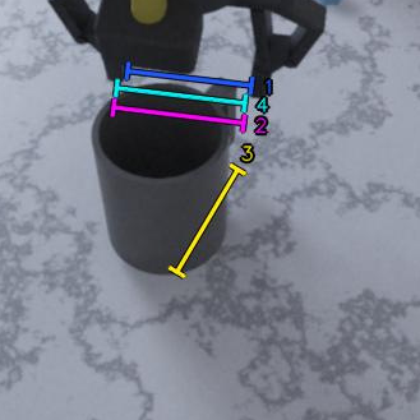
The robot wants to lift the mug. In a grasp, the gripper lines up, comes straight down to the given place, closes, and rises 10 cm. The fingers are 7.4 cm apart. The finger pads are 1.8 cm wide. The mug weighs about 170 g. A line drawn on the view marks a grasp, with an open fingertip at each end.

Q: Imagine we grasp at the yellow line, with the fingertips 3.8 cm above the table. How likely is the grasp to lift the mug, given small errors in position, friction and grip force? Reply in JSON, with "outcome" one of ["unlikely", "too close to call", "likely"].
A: {"outcome": "unlikely"}
